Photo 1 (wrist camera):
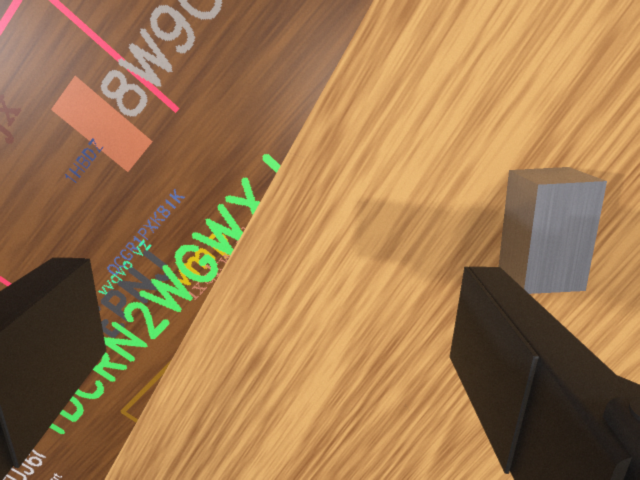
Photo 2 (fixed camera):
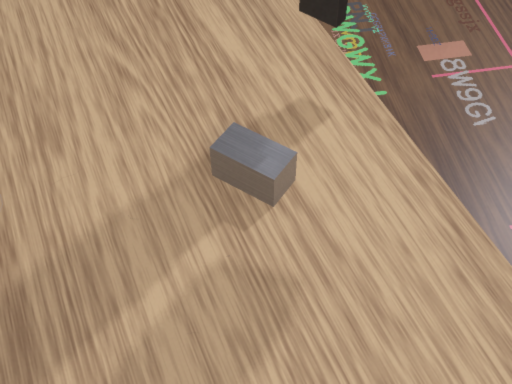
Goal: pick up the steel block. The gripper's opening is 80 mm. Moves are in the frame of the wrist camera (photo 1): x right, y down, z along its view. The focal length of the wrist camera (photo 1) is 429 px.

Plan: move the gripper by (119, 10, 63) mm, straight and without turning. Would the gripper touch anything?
No.

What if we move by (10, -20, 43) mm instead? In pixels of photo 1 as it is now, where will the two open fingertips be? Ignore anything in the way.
(197, 224) and (444, 230)

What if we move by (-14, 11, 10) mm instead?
(62, 344) and (386, 350)

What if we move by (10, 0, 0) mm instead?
(143, 306) and (499, 313)

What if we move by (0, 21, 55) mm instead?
(179, 342) and (407, 346)

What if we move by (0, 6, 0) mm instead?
(99, 332) and (456, 339)
